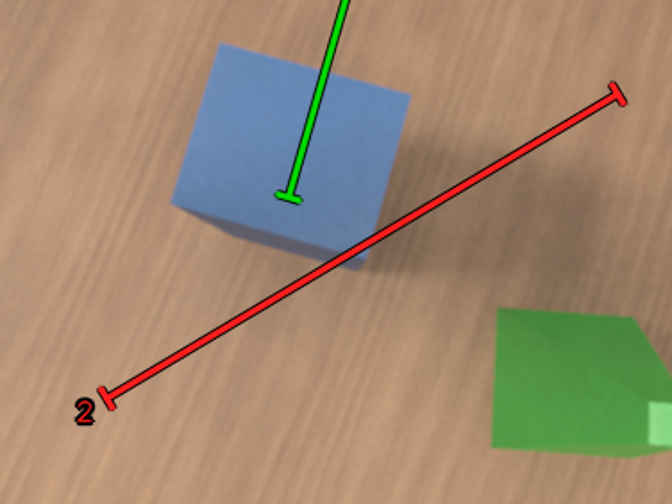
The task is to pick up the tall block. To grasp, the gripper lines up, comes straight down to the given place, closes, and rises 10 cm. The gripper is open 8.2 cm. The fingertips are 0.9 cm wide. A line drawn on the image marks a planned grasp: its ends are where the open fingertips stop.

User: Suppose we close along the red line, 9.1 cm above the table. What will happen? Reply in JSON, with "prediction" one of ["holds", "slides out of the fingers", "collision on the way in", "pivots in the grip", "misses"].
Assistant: {"prediction": "misses"}
